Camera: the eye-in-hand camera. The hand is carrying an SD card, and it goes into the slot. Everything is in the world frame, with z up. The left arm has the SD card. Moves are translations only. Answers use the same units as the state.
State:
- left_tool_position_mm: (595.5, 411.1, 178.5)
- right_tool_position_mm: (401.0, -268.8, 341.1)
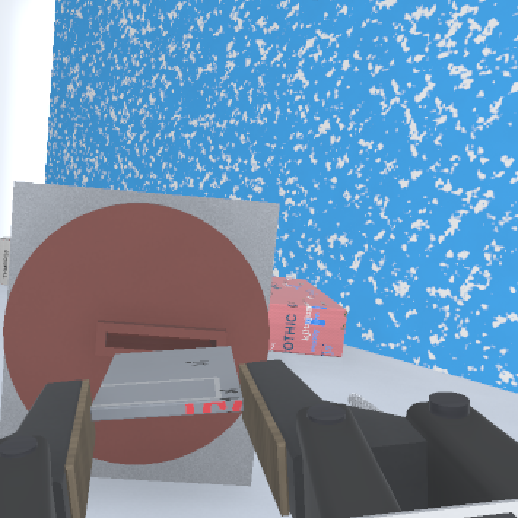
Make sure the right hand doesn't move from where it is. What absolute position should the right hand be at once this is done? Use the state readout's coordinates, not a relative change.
(401.0, -268.8, 341.1)
